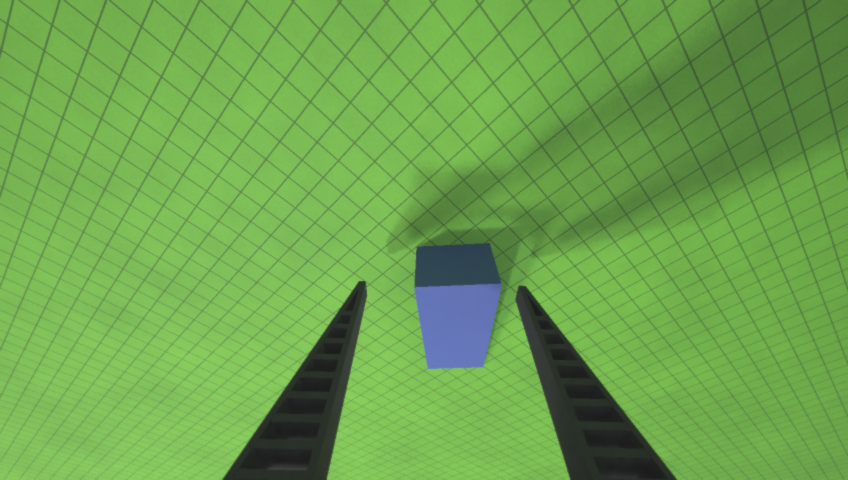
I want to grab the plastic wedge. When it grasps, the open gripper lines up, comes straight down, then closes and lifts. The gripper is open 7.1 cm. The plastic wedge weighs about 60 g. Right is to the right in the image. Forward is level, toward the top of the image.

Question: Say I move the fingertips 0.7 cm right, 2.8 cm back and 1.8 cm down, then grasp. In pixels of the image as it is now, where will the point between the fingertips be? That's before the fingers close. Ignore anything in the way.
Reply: (451, 305)

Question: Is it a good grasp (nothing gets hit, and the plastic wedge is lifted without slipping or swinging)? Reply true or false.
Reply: true

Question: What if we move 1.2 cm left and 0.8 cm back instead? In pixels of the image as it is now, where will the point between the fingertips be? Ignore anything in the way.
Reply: (417, 302)

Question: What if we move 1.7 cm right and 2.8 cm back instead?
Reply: (473, 331)
